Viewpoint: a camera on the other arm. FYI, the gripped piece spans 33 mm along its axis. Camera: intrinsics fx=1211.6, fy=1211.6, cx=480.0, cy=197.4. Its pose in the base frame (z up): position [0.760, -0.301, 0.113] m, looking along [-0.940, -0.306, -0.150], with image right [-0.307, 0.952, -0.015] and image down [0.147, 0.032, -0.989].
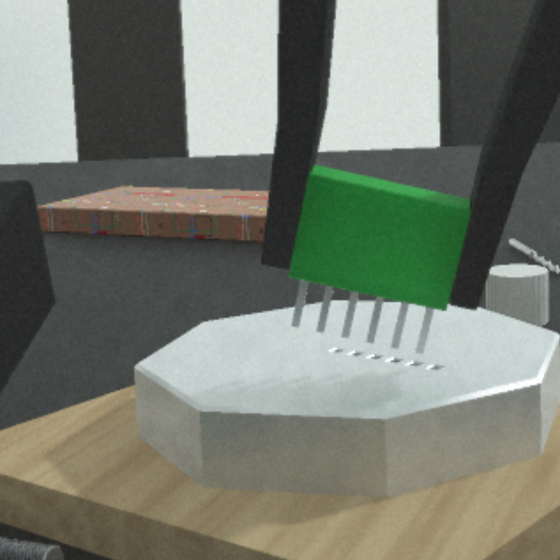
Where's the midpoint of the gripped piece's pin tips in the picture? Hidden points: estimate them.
(357, 338)
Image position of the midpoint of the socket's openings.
(385, 358)
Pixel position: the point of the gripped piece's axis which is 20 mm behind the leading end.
(378, 248)
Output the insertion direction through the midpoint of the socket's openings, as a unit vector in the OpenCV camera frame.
[0.02, 0.99, 0.15]
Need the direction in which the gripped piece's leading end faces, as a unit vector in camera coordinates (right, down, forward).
[-0.23, 0.92, 0.32]
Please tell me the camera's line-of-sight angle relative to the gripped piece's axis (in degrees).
64
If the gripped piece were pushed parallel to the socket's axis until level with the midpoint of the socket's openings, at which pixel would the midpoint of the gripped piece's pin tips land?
(358, 368)
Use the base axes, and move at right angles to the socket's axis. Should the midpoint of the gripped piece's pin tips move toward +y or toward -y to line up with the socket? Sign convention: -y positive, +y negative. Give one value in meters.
-0.002
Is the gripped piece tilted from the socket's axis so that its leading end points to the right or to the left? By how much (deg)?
13° left
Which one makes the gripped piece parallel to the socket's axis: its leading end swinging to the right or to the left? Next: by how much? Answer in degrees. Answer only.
13° right
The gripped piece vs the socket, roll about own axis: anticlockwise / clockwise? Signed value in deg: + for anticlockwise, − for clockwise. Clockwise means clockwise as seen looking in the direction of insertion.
+34
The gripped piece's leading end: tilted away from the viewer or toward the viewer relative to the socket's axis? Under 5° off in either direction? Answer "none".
away
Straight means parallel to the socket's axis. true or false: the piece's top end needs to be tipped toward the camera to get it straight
false
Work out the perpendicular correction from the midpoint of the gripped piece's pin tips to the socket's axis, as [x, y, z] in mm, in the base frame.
[-8.4, 2.3, 0.0]
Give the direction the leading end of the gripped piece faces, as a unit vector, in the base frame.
[-0.09, -0.29, -0.95]
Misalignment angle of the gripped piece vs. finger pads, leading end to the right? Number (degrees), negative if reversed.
0
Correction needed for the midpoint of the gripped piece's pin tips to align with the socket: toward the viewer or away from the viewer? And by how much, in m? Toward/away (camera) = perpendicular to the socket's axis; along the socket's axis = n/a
0.007 m away
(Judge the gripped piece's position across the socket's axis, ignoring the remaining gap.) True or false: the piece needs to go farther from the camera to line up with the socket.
True
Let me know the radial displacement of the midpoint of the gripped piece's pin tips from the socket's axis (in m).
0.009
